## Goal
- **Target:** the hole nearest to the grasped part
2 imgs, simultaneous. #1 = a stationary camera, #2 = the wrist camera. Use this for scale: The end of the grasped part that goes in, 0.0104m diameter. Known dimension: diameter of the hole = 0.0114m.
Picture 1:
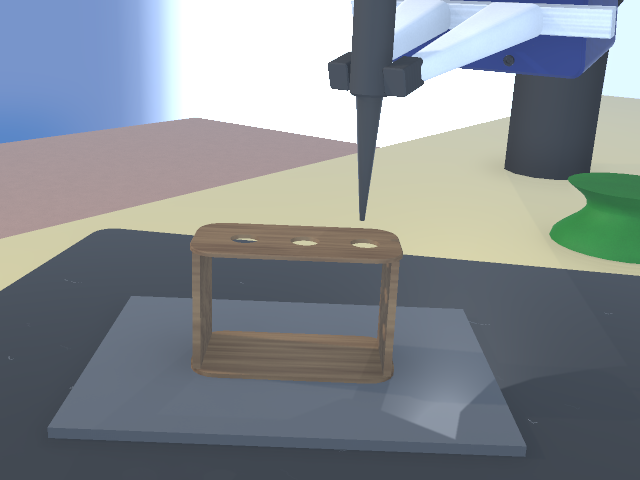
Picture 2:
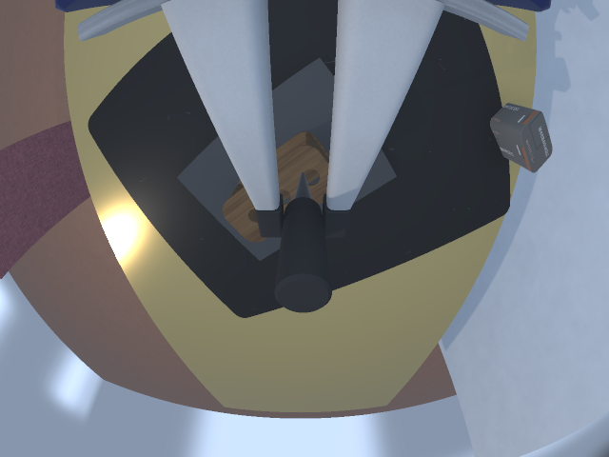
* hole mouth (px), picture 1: [364, 243]
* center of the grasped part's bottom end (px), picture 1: [362, 220]
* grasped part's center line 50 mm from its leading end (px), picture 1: [369, 93]
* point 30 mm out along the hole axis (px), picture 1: [369, 168]
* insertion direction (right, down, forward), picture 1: [-0.04, 0.95, 0.29]
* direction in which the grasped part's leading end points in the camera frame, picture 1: [-0.04, 0.95, 0.29]
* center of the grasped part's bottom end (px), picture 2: [302, 173]
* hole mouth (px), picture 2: [311, 177]
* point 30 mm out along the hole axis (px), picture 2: [312, 197]
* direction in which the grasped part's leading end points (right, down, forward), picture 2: [-0.01, -0.53, 0.84]
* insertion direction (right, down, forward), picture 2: [-0.01, -0.53, 0.84]
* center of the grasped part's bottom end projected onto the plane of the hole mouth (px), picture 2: [302, 169]
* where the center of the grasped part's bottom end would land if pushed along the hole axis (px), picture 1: [361, 237]

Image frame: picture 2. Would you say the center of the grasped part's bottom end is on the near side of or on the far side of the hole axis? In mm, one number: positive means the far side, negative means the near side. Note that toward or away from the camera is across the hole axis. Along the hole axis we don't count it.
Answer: -5.4

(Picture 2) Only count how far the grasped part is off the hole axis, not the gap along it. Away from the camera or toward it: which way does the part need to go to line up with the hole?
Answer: away

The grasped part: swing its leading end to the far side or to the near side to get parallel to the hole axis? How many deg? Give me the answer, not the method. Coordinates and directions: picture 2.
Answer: 0.0°
